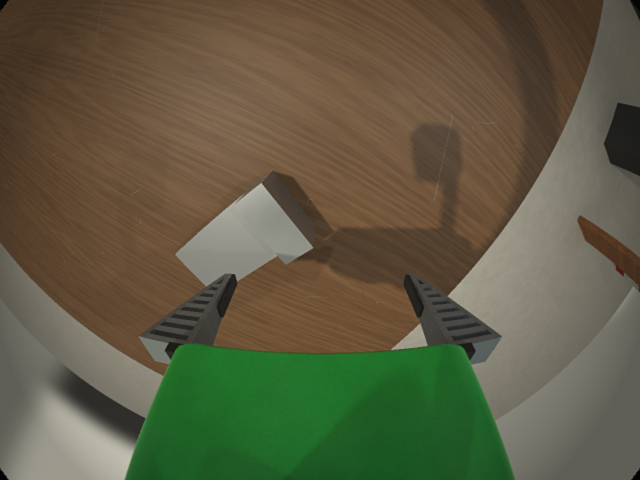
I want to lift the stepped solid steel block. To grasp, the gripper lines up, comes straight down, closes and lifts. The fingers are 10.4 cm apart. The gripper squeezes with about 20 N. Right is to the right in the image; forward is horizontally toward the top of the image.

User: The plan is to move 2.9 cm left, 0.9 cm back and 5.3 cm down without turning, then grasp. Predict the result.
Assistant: It slips out as the fingers close.

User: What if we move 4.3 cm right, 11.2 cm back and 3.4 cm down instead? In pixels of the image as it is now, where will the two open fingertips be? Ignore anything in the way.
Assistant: (311, 347) and (411, 342)

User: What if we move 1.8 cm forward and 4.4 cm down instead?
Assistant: (249, 223) and (391, 223)

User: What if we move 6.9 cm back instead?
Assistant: (254, 346) and (385, 347)

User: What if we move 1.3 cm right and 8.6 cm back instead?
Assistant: (273, 360) and (396, 357)

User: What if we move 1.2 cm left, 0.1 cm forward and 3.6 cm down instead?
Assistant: (235, 248) and (375, 249)

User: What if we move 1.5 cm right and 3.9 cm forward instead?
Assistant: (250, 220) and (439, 222)

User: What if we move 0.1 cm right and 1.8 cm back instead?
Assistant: (243, 300) and (400, 300)

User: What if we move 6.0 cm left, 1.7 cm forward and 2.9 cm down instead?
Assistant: (172, 234) and (308, 233)
